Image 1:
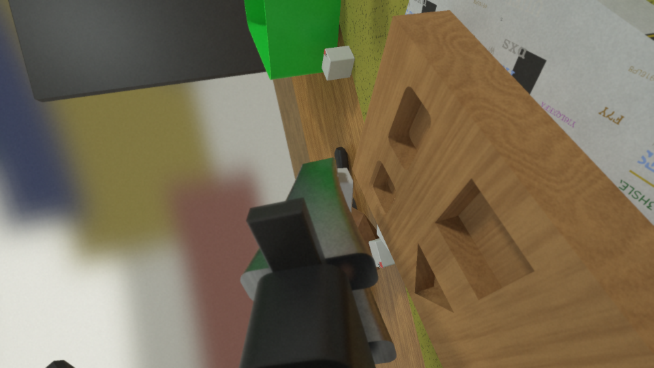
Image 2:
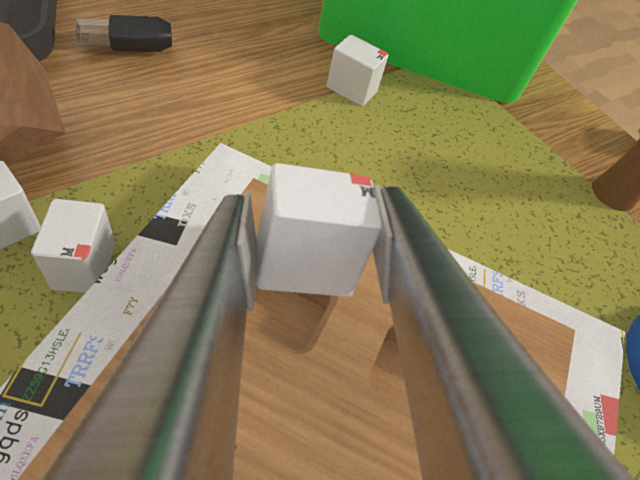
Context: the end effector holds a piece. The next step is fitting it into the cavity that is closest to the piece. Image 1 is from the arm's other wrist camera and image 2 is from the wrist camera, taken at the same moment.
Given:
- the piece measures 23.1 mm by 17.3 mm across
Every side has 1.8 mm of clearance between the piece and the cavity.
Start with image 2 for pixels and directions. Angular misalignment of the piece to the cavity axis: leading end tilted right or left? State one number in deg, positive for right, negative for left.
-3
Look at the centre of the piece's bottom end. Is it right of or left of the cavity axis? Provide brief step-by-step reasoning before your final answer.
Leading end at [302, 266], cavity at [277, 298]
Gap along the axis ≈ 20.6 mm
Pushed straight in, it lands at [292, 305]
Its miss has a component of 16.9 px right
Scale that way ≈ 3.62 px/mm
Offset = 16.9 / 3.62 = 4.7 mm
Answer: Right
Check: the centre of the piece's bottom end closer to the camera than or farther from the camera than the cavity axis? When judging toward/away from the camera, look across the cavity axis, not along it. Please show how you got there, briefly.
Image 2: leading end at [302, 266], cavity at [277, 298]
Image 1: leading end at [349, 193], cavity at [381, 189]
Let g be the gap along the axis, d the offset away from image 2's camera, and s the offset to the right in image 2
s ≈ 4.7 mm
In image 2 it looks 8.6 mm out along the axis: 0.48 g + 0.88 d - 0.03 s = 8.6
In image 1 it looks 17.2 mm out along the axis: 0.92 g + 0.28 d - 0.29 s = 17.2
Solving: g = 20.6 mm, d = -1.3 mm
Answer: Closer
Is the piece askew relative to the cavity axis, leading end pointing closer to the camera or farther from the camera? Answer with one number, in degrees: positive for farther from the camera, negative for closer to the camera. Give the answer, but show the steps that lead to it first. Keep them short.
If it were straight, the piece would be seen about 33° from end-on
It's seen about 44° from end-on
Its tail end leans 44 - 33 = 11° farther from the camera, so its leading end points closer to the camera
Answer: -11
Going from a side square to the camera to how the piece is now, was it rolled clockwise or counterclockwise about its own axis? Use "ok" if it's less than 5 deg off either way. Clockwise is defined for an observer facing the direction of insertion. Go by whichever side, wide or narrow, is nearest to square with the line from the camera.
Counterclockwise
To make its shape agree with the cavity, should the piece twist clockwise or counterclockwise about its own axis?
Clockwise
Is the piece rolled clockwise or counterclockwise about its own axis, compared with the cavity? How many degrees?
29 deg counterclockwise
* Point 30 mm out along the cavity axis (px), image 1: [332, 201]
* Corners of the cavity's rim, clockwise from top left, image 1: [379, 161], [395, 192], [383, 215], [369, 187]
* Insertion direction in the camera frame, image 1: [0.94, -0.22, 0.25]
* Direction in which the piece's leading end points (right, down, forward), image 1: [0.99, -0.05, 0.14]
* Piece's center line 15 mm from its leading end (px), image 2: [317, 222]
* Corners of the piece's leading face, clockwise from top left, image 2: [257, 238], [341, 247], [350, 296], [257, 288]
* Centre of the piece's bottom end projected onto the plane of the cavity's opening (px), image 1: [383, 184]
